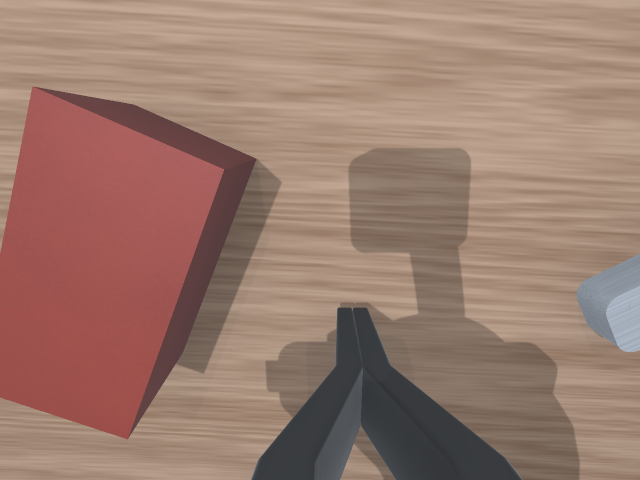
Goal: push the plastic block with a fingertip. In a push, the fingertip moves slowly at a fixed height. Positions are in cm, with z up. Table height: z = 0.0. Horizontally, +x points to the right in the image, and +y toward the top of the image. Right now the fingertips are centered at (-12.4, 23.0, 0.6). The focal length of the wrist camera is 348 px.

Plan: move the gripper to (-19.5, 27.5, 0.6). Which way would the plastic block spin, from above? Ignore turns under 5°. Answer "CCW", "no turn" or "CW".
CCW

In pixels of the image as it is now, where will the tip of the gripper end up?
(117, 200)

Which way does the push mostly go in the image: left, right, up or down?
left

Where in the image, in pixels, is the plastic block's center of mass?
(131, 261)

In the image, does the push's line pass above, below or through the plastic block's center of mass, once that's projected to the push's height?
Above it

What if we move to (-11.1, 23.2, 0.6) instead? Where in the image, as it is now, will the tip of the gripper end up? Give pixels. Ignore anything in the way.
(391, 327)

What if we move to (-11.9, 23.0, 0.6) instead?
(365, 333)
